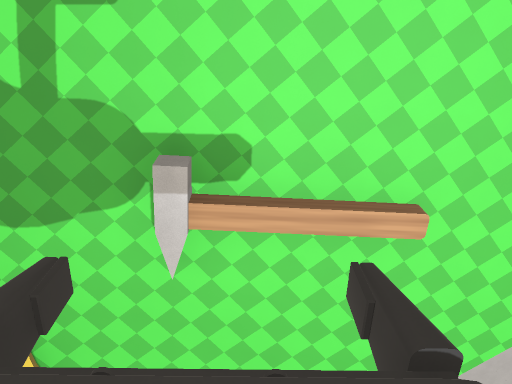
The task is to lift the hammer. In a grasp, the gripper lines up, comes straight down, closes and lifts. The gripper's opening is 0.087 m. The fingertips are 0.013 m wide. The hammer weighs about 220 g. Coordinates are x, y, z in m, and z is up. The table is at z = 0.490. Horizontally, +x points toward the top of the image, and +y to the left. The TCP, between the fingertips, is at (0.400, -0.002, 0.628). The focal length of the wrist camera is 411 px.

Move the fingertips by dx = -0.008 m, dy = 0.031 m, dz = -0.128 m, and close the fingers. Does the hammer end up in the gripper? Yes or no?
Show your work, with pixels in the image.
Open fingertips: (106, 165) and (250, 168)
Their height above the table: 0.010 m
Way in: clear.
The fingers overlap it by 0.010 m from their tips.
Width at the pads: 0.020 m
Once gripped, the pads press on it head-on.
Weight: about 220 g
Center of mass: (189, 209), 0.030 m horizontally from the middle of where it's gripped
The pads can hold that.
Answer: Yes
